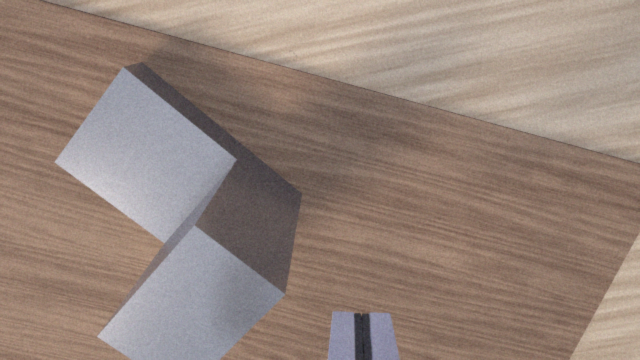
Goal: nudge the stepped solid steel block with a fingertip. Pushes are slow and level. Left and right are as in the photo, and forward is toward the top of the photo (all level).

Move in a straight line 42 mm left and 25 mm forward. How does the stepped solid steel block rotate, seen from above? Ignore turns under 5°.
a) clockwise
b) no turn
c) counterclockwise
c

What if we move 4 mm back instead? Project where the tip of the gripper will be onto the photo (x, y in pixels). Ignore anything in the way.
[360, 335]

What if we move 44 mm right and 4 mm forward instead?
[524, 314]

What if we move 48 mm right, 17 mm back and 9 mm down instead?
[514, 354]
